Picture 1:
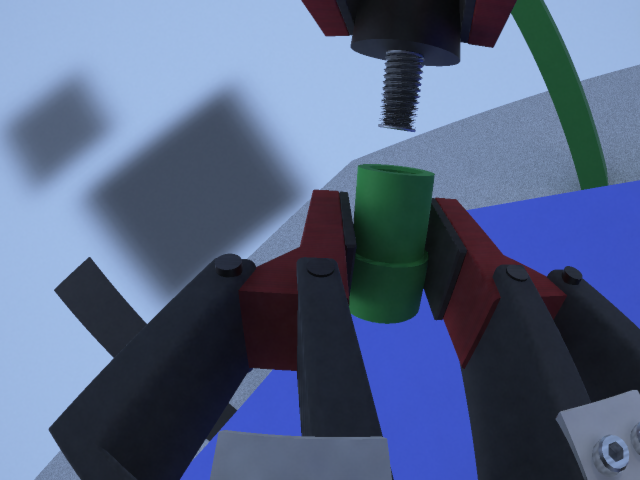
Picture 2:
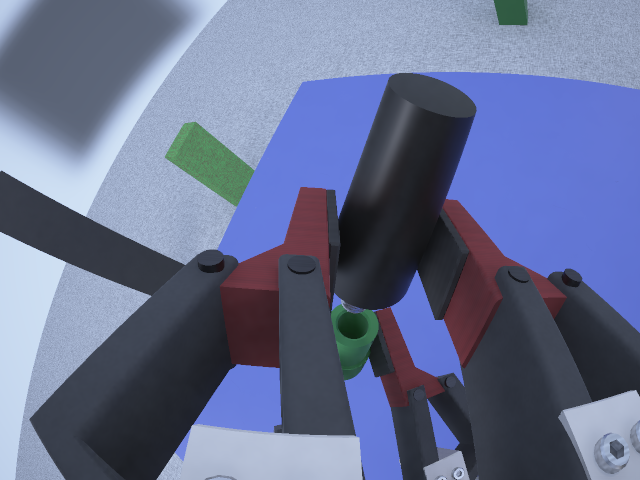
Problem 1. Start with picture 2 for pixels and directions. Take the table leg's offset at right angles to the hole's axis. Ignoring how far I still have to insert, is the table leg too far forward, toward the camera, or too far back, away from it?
It's too far back.

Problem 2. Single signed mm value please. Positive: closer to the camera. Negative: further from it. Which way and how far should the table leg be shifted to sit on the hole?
3.3

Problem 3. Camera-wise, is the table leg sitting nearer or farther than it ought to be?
farther

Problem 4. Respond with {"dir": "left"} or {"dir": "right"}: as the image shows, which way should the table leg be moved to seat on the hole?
{"dir": "right"}

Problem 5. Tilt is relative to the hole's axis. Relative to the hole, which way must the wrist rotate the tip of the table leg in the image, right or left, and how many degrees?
Right, 3 degrees

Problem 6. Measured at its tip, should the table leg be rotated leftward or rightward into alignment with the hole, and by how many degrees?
Rightward, 3°
